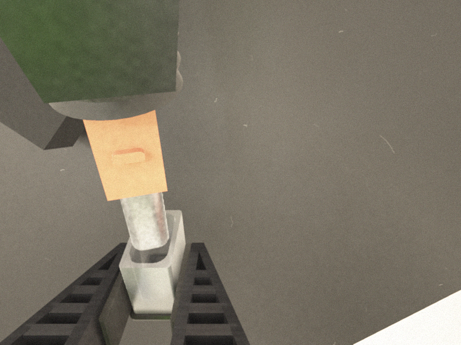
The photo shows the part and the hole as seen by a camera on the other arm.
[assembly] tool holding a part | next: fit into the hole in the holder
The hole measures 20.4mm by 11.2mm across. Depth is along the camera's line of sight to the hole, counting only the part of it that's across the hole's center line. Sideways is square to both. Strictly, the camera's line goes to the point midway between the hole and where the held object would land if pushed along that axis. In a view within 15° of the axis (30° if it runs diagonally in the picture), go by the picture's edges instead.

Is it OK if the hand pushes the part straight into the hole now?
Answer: Not yet. Twist the part 16 degrees clockwise, as seen from its tail end. Then slide it straight in.
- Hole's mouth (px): (153, 235)
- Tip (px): (149, 225)
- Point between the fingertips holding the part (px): (119, 43)
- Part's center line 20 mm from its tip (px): (138, 170)
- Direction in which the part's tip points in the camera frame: [0.00, 0.83, 0.56]
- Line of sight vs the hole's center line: 45 degrees
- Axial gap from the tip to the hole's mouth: 4.2 mm
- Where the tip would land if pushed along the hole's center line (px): (152, 235)
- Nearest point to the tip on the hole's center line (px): (151, 225)
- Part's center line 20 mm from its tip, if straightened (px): (138, 170)
